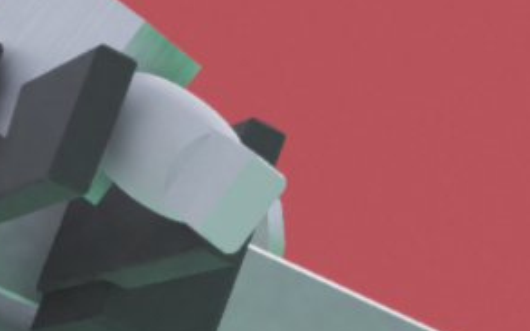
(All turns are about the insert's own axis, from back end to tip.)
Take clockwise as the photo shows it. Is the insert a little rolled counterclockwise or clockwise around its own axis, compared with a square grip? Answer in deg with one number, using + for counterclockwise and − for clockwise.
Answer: -13
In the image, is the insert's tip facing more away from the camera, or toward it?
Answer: Toward
